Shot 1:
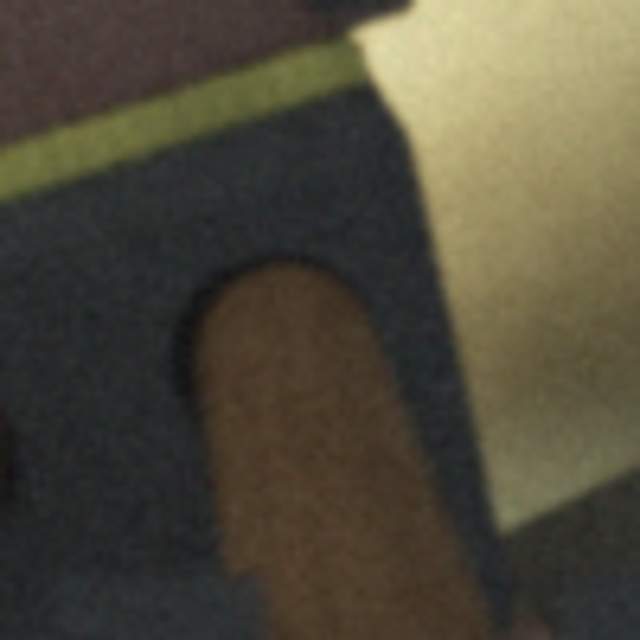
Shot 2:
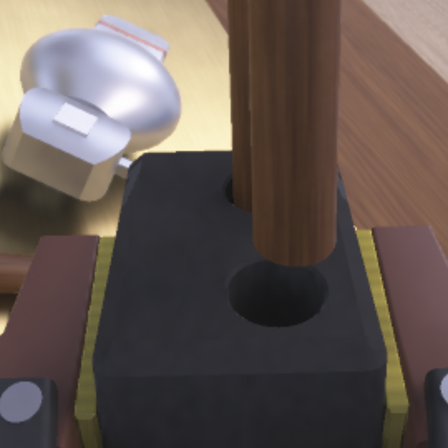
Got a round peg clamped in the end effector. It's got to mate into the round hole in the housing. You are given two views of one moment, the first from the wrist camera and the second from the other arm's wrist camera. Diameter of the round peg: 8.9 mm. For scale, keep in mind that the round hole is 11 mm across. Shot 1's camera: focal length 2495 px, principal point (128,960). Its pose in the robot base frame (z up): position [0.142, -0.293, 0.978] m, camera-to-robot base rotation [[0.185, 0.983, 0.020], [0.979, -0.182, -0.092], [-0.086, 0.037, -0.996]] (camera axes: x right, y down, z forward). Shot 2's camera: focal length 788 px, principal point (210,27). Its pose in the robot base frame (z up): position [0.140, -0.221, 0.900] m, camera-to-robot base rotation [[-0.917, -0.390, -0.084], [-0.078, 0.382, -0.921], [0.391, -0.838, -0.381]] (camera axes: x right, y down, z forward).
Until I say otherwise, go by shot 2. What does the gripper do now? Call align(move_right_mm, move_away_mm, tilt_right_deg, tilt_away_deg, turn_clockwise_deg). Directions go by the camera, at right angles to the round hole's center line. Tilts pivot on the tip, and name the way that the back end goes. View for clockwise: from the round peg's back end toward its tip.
align(-2.0, 0.5, 0, 0, 0)
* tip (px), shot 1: (285,356)
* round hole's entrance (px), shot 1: (275,363)
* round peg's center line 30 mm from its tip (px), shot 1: (333,536)
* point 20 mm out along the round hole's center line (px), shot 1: (298,467)
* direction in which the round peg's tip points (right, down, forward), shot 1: [-0.01, -0.45, 0.89]
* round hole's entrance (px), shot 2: (275,288)
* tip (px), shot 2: (294,239)
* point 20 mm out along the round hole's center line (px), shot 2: (274,134)
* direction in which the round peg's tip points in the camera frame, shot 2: [0.04, 0.92, 0.38]
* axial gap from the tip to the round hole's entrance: 7.2 mm
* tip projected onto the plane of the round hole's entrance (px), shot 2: (294,292)
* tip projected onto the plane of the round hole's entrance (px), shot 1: (278,324)
